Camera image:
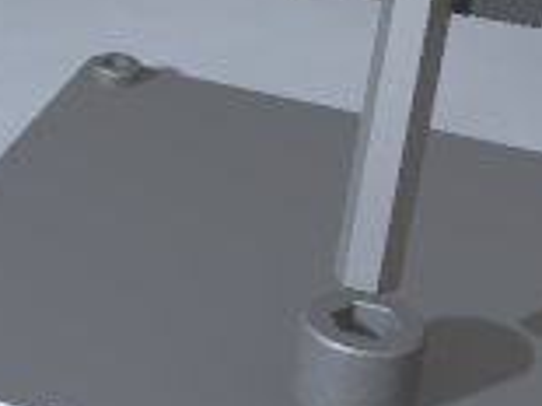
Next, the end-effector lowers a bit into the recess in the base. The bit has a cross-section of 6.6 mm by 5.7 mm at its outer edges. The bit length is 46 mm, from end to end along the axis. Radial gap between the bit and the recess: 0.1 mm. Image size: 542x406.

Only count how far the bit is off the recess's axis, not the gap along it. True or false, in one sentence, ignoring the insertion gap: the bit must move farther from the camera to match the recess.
True, it must move farther from the camera.

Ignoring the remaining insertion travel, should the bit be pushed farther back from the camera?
Yes.

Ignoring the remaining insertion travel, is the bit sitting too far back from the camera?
No.

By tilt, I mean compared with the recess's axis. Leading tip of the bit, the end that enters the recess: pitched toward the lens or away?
Toward the lens

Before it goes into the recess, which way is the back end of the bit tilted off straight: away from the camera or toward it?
The back end is tilted 10° away from the camera.

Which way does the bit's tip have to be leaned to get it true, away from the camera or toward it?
Away
